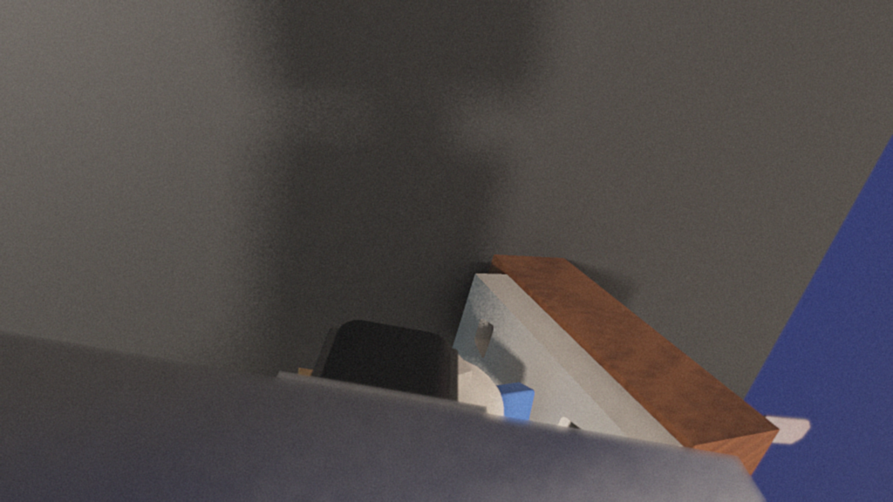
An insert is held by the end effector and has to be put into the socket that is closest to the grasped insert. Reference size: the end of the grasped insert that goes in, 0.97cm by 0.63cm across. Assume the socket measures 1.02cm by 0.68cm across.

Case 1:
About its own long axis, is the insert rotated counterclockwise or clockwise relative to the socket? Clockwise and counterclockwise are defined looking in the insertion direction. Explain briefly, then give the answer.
Across its tip, its midline runs from [520, 419] to [527, 384]
Matched to the socket, that would run from [518, 417] to [528, 385]
So it's rolled about 7° counterclockwise
Final answer: counterclockwise

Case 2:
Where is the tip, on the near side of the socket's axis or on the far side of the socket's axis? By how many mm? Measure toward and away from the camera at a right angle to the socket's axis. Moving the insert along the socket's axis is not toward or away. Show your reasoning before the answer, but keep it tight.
Tip at [523, 401], socket at [566, 439]
Gap along the axis ≈ 4.2 mm
Pushed straight in, it lands at [538, 400]
Its miss has a component of 20.2 px to the far side
Scale that way ≈ 2.87 px/mm
Offset = 20.2 / 2.87 = 7.0 mm
Final answer: far side, 7.0 mm

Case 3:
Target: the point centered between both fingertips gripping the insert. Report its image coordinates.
[380, 413]

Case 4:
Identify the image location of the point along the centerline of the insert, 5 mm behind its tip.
[504, 404]

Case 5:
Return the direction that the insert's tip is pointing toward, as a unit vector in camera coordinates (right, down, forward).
[0.89, -0.01, 0.45]

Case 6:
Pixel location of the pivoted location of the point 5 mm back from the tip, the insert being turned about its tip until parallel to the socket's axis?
[505, 403]

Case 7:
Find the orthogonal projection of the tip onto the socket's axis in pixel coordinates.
[550, 441]
